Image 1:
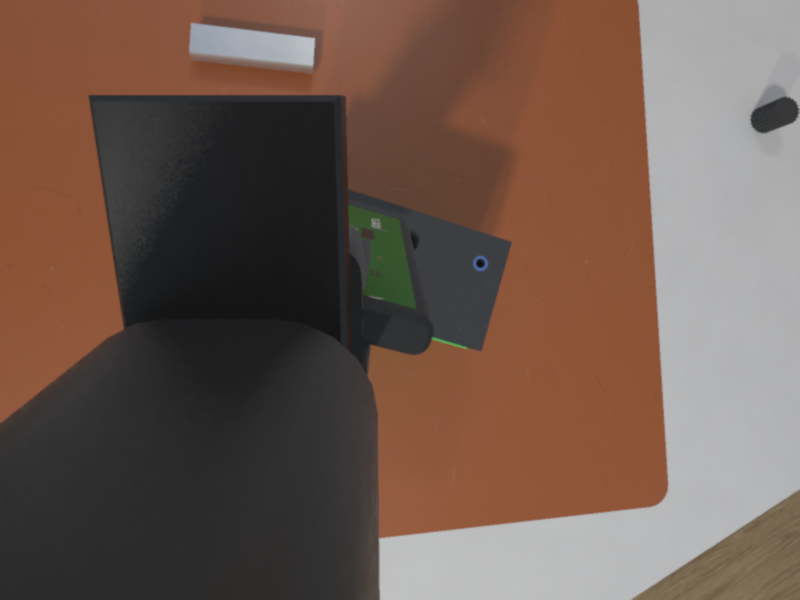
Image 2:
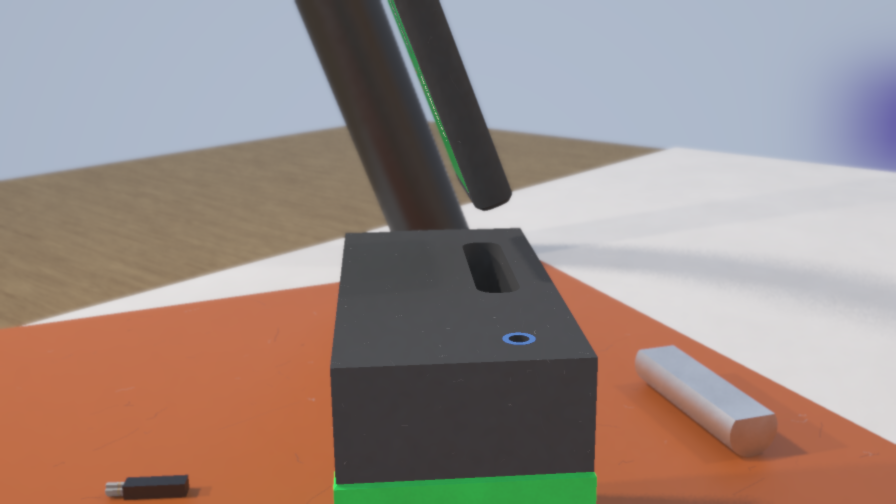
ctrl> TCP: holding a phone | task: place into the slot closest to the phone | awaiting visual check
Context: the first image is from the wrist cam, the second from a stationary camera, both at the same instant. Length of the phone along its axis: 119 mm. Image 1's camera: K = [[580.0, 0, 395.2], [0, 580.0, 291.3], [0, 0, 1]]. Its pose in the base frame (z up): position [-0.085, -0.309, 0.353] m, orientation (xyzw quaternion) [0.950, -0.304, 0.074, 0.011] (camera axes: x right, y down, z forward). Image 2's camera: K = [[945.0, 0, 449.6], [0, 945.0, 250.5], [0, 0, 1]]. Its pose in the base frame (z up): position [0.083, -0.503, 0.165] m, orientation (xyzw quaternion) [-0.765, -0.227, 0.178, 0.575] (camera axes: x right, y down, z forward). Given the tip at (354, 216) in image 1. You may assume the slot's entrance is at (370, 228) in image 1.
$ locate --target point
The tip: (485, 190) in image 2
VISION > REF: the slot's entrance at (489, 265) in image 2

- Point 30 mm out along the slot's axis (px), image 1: (377, 218)
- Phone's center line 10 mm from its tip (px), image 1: (353, 221)
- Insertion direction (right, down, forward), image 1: [-0.15, 0.02, 0.99]
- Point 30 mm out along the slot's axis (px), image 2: (489, 154)
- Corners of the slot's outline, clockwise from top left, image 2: (460, 243), (498, 241), (522, 292), (477, 293)
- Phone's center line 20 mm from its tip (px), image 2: (458, 122)
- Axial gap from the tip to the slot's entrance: 18 mm
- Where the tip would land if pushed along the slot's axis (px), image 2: (485, 256)
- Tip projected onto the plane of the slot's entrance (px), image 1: (351, 222)
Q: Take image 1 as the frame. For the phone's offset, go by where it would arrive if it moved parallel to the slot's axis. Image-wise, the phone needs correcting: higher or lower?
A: Lower
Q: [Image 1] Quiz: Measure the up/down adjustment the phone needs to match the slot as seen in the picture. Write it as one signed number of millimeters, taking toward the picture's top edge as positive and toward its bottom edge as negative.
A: -2 mm
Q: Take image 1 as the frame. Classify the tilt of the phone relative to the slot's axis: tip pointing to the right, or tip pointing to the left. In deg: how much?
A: 6.1 deg right
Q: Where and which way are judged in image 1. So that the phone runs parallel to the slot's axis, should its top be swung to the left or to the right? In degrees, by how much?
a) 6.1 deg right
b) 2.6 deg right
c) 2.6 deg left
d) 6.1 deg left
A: a
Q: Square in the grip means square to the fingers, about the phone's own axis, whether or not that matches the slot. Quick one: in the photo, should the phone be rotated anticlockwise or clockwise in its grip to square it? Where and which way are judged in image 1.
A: It should be rotated anticlockwise in its grip.
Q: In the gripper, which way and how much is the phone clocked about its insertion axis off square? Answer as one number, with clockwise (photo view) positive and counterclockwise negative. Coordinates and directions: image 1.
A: 16.4°
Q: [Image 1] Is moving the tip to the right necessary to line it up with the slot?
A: Yes
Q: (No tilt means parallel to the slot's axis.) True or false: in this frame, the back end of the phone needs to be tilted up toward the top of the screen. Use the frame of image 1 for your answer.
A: True
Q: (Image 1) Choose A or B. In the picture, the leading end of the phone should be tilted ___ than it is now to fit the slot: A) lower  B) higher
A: A
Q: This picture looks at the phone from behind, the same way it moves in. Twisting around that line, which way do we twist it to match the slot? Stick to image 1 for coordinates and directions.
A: Clockwise.
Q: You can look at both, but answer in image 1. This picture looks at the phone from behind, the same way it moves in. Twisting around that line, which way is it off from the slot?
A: Counterclockwise.
